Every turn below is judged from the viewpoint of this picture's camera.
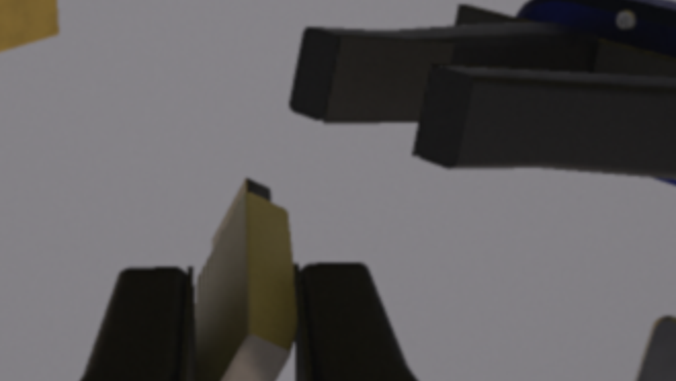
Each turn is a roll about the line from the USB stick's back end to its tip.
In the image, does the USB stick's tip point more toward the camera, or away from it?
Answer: away
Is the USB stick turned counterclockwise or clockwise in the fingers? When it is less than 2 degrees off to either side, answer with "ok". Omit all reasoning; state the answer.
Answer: clockwise
